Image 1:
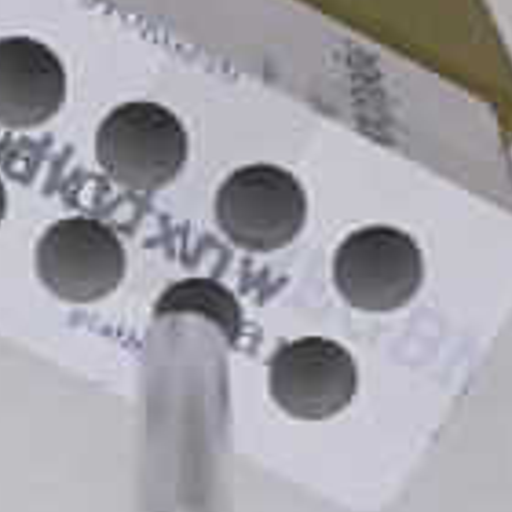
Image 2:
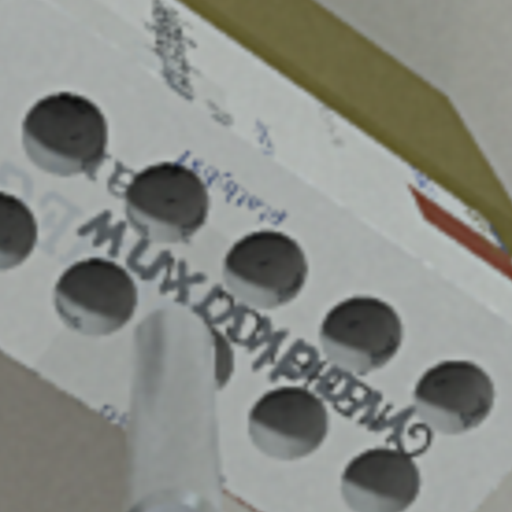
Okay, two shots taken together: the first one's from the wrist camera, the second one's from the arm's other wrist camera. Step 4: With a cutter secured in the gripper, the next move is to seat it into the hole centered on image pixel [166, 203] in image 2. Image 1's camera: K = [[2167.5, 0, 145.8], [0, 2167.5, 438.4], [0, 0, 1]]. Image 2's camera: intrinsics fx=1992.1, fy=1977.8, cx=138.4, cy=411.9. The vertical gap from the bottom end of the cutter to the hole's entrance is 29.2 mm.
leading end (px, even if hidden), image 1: (182, 351)
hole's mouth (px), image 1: (197, 320)
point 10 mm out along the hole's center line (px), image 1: (195, 350)
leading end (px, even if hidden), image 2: (172, 342)
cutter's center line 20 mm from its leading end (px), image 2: (172, 412)
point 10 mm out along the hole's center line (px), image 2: (169, 229)
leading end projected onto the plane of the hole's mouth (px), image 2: (164, 256)
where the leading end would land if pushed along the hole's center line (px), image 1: (191, 263)
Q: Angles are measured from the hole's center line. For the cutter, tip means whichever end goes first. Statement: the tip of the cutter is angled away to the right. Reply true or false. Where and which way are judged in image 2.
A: true
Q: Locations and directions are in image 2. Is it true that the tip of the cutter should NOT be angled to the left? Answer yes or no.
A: no
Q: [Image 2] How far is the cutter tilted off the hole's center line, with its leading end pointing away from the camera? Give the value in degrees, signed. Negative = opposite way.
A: +1
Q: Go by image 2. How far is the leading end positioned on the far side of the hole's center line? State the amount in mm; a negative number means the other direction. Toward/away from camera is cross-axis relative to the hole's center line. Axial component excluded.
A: +7
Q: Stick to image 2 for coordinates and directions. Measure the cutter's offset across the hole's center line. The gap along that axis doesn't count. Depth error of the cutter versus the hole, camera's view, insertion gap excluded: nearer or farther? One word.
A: farther
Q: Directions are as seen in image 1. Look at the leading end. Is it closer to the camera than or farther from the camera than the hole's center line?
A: closer
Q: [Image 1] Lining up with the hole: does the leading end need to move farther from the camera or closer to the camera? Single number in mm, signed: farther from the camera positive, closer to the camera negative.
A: +7
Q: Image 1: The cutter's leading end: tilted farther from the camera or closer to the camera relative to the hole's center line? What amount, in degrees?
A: 0°
